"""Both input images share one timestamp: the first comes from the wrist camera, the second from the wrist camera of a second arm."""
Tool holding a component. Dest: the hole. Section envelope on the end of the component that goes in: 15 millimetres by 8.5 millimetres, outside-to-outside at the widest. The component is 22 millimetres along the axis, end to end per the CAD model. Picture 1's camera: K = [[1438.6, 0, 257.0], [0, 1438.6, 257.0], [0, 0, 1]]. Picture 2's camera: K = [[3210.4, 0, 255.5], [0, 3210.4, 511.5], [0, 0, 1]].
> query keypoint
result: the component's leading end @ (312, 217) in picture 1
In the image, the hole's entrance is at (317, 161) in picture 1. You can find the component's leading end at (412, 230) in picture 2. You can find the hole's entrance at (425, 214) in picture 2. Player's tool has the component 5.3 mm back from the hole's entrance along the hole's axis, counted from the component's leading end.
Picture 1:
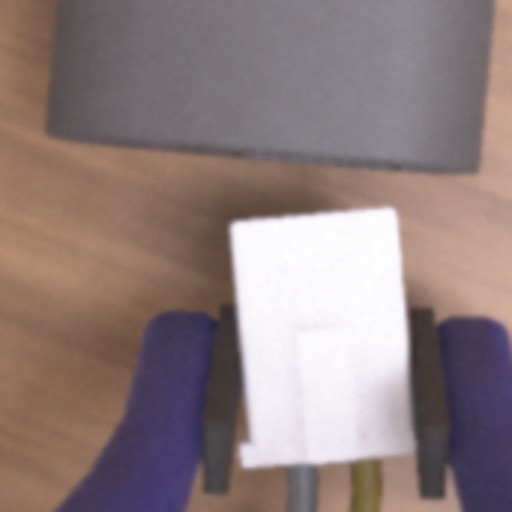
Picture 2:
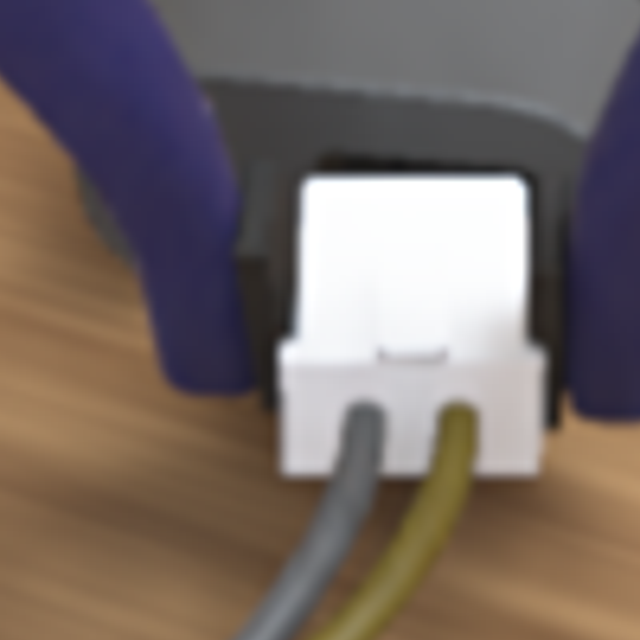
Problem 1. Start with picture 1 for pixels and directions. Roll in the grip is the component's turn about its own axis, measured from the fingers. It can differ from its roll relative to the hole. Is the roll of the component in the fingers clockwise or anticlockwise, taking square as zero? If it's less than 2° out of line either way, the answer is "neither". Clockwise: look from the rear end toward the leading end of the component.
neither

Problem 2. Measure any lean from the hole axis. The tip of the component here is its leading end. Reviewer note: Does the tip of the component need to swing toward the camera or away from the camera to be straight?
The tip needs to swing 2.6° toward the camera.

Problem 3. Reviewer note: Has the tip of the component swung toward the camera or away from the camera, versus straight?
The tip has swung 2.6° away from the camera.

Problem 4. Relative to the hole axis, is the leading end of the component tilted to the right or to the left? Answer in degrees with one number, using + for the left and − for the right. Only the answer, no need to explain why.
10.2

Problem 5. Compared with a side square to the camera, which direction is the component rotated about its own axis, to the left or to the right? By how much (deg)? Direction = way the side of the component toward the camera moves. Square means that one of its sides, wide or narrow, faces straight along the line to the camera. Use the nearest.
left, 0.5°

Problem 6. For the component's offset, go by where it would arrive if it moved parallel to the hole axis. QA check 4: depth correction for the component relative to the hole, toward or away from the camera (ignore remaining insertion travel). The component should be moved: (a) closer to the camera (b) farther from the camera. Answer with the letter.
b

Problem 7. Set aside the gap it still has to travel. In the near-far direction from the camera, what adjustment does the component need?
Move it farther from the camera.
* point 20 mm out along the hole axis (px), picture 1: (299, 371)
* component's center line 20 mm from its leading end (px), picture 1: (331, 431)
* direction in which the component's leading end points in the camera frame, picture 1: [-0.09, -1.00, 0.02]
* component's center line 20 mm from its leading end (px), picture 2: (412, 398)
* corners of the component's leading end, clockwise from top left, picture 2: (304, 178), (522, 178), (518, 281), (306, 281)
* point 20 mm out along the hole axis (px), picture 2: (372, 384)
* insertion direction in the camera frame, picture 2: [0.22, -0.64, 0.74]
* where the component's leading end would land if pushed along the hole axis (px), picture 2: (426, 188)
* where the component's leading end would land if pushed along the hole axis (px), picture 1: (317, 160)
